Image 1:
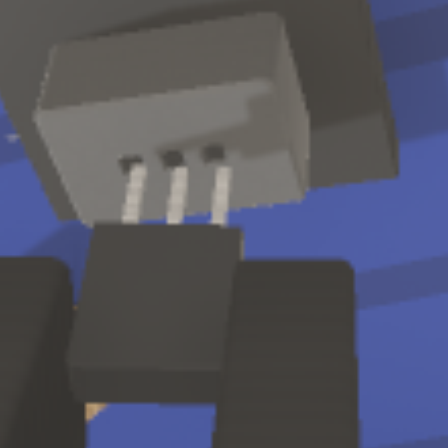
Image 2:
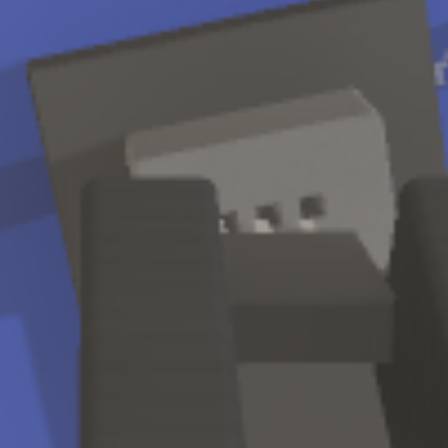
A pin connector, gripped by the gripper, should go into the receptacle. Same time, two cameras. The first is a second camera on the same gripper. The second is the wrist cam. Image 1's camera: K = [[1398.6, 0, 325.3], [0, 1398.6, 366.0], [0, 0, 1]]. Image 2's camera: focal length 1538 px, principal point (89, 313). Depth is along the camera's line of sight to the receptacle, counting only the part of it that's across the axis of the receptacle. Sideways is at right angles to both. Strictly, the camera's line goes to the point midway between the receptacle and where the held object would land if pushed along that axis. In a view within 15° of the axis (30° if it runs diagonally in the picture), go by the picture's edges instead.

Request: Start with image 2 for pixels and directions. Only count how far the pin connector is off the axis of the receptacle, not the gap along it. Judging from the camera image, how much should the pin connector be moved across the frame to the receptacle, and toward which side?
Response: 0.9 mm toward the right
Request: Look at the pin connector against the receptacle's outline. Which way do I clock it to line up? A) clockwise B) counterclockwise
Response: B
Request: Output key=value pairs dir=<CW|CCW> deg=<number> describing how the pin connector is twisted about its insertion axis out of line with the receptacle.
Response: dir=CW deg=12
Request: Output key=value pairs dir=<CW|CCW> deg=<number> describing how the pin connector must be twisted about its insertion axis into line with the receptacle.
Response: dir=CCW deg=12
